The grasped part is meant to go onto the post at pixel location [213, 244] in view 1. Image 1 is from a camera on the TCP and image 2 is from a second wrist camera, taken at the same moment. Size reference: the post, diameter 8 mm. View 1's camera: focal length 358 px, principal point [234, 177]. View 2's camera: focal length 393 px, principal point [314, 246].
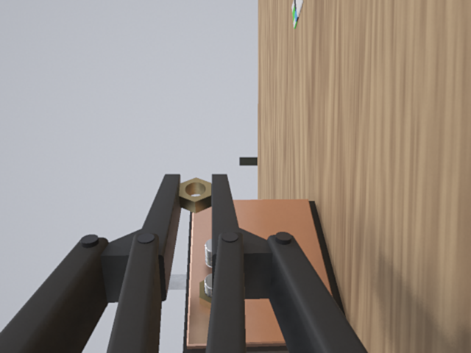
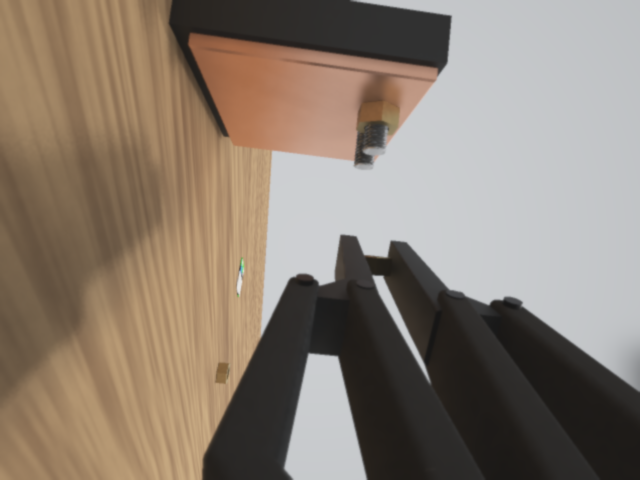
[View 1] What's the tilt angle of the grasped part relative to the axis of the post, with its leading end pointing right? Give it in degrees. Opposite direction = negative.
1
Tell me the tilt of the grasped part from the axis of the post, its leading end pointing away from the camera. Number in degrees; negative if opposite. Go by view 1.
-5
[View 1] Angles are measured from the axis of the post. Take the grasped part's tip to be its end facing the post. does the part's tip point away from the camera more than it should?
no
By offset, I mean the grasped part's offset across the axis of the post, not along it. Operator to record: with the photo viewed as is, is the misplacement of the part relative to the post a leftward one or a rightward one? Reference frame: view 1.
Leftward
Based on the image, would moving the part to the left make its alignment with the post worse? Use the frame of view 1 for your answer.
Yes
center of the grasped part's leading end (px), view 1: [196, 201]
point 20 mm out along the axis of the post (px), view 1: [213, 219]
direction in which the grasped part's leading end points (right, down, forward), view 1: [-0.02, 0.76, 0.65]
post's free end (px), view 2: [363, 167]
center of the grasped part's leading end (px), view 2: [373, 255]
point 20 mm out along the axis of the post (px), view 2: [358, 218]
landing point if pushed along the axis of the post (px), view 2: [381, 169]
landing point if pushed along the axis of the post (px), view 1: [198, 246]
